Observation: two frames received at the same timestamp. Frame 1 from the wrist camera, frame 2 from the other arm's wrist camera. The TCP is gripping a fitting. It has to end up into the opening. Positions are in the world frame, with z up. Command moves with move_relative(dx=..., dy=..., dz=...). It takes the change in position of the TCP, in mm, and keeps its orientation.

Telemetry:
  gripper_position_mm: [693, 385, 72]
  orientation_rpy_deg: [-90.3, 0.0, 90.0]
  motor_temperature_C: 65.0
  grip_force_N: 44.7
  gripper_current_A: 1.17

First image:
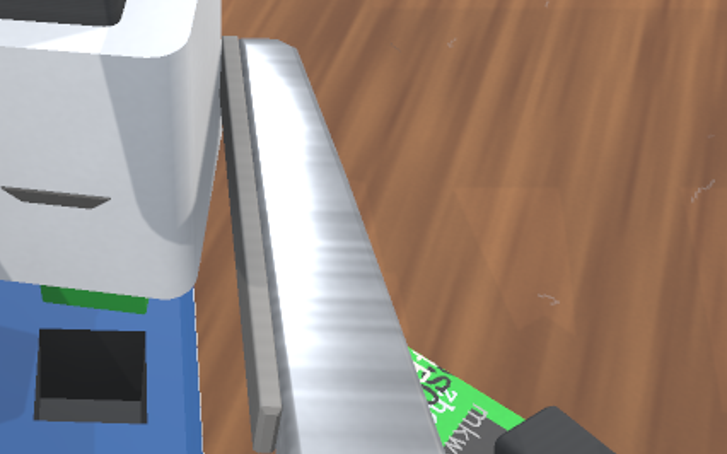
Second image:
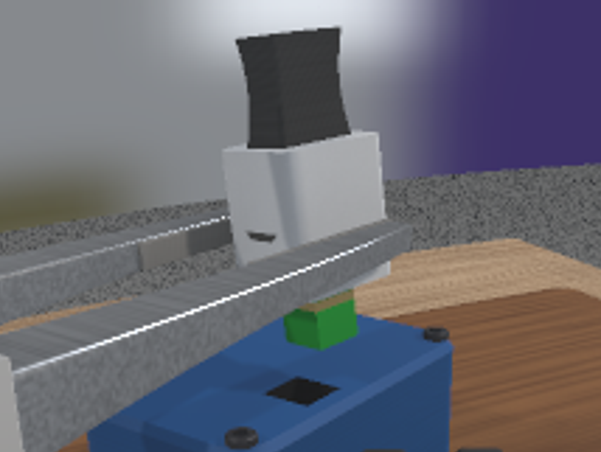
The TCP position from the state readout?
[693, 385, 72]

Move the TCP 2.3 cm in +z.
move_relative(dx=0, dy=0, dz=23)
